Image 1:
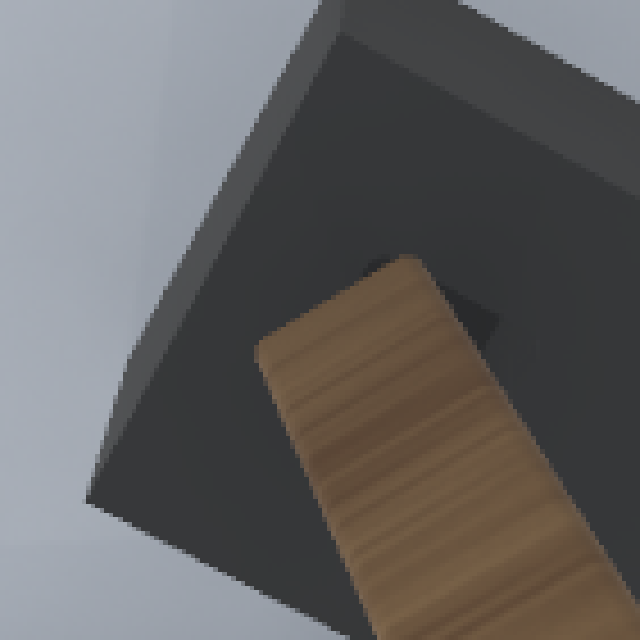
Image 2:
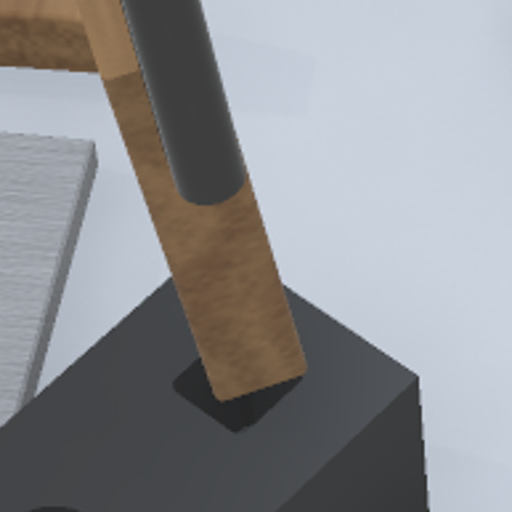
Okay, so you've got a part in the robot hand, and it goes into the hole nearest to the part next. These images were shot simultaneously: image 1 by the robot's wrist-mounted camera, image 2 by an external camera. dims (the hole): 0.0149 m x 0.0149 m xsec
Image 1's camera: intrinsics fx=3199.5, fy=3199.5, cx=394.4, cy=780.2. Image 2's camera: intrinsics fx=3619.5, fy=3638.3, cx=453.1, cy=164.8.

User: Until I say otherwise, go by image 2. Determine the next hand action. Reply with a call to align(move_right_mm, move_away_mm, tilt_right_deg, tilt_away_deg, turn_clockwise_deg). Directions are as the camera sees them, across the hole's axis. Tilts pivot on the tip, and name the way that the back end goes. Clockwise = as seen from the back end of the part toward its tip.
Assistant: align(-2.5, -2.1, 5, 10, -32)
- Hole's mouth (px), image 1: (414, 377)
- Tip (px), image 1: (377, 376)
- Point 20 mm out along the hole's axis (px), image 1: (412, 461)
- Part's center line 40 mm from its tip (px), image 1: (481, 573)
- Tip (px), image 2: (250, 347)
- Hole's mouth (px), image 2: (237, 380)
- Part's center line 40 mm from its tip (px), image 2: (206, 216)
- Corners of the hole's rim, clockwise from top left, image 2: (167, 386), (235, 324), (308, 374), (240, 437)
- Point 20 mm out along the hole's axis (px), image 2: (225, 297)
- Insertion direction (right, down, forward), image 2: [0.04, 0.65, 0.76]
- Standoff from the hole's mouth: 4.9 mm
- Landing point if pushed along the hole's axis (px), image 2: (252, 367)
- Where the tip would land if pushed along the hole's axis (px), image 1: (378, 357)
